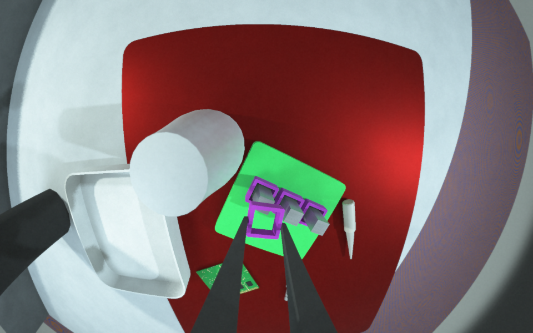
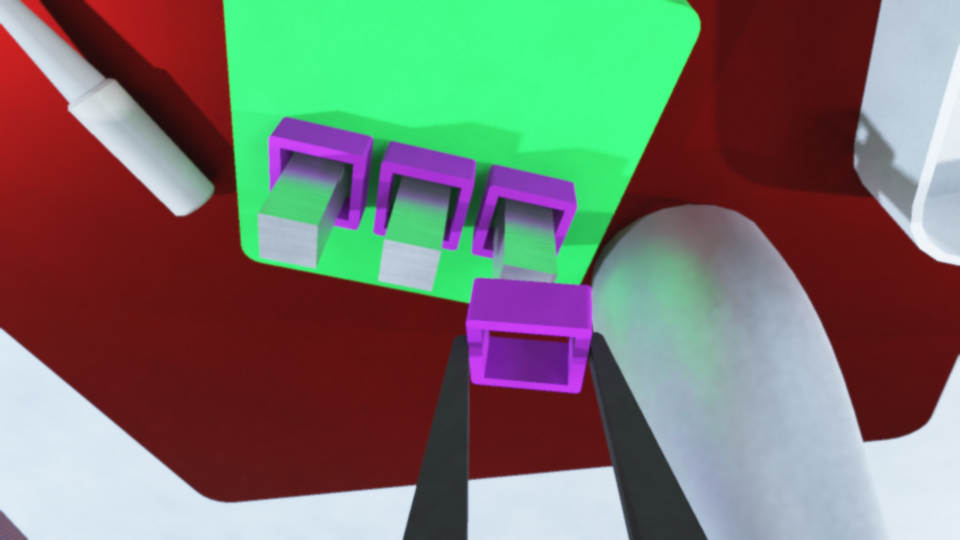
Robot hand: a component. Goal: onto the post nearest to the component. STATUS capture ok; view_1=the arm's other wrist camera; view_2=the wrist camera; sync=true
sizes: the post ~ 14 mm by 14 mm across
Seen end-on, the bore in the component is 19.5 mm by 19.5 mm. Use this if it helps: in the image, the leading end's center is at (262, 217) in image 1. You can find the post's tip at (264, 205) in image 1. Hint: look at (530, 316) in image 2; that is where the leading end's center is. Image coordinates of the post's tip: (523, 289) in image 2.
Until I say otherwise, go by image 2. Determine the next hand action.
Swing the component's tail end 5° right and 7° to the near side, pivoting on its leading end. Roll it 14° clockwise, as seen from its tail end. Shift the component 4.8 mm to the far side. Then slide it straight on.
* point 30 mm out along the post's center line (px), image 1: (267, 222)
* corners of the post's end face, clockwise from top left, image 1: (260, 195), (274, 201), (267, 215), (253, 209)
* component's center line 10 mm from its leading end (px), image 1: (265, 222)
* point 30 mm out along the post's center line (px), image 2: (525, 383)
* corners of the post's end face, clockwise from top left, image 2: (504, 263), (558, 275), (541, 312), (490, 302)
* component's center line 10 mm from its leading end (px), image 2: (527, 352)
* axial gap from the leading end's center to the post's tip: 14.3 mm
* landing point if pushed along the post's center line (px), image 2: (529, 275)
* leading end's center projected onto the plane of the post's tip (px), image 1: (261, 210)
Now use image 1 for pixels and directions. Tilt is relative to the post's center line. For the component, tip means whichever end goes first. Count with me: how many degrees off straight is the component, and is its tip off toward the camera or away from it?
5 degrees, away from the camera.
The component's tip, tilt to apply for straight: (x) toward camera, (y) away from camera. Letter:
x
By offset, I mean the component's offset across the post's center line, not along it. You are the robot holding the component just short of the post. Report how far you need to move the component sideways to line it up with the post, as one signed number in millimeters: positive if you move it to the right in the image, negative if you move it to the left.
+2.9 mm
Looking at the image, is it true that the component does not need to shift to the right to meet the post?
No
